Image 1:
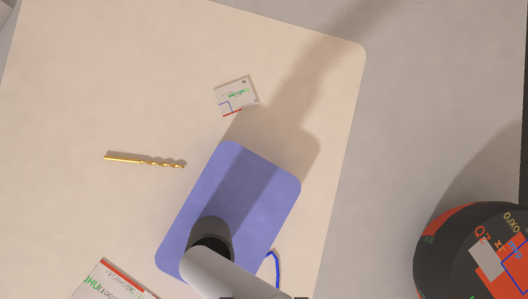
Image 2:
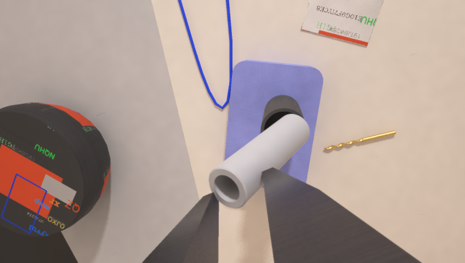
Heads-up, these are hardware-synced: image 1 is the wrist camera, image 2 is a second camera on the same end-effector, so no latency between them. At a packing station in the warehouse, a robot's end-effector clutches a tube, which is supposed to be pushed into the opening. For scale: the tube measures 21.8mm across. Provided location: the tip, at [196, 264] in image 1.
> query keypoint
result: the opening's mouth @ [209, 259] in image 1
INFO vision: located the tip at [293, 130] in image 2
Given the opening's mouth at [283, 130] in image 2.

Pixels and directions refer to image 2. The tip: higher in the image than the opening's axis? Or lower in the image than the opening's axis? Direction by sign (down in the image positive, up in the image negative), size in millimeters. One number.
-2.9
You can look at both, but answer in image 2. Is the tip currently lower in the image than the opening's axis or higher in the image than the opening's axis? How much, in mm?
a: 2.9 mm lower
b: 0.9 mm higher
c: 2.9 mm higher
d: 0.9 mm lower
c
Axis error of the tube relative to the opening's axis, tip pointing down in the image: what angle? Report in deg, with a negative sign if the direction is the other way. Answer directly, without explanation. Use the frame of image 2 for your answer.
-9
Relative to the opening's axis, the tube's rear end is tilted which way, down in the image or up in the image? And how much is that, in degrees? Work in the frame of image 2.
Down, 9°
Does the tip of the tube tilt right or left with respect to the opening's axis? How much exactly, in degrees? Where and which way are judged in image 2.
Right, 26°
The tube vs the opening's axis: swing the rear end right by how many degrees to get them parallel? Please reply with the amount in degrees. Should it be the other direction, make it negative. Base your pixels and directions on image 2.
+26
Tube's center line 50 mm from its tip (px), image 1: [242, 296]
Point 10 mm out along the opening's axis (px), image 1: [208, 264]
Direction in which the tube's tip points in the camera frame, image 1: [-0.58, -0.04, 0.81]
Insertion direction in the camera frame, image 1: [-0.14, 0.00, 0.99]
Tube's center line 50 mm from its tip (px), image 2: [254, 164]
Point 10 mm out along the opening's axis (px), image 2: [283, 134]
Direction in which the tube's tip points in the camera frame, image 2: [0.56, -0.36, 0.75]
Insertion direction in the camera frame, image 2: [0.14, -0.26, 0.96]
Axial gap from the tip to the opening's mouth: 8.6 mm
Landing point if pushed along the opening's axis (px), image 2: [293, 126]
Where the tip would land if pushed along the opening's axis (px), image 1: [197, 259]
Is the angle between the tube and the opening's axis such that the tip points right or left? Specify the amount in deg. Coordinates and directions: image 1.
Left, 28°
